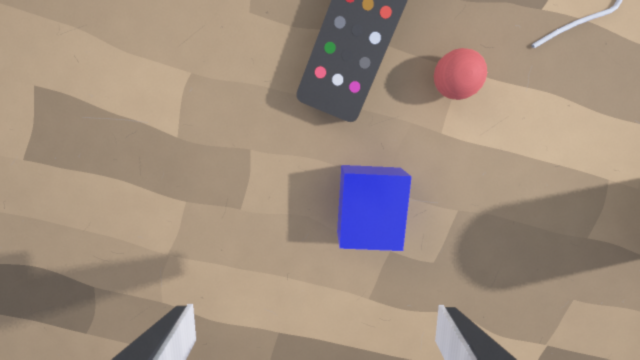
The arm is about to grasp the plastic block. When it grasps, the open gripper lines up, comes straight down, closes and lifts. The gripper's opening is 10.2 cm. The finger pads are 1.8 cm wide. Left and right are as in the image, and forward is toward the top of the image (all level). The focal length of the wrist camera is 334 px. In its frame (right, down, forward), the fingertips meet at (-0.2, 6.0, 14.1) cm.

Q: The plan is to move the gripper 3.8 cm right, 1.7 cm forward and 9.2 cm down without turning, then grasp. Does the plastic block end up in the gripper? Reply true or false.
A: true

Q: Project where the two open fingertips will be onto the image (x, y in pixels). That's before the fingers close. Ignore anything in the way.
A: (297, 212) and (447, 213)
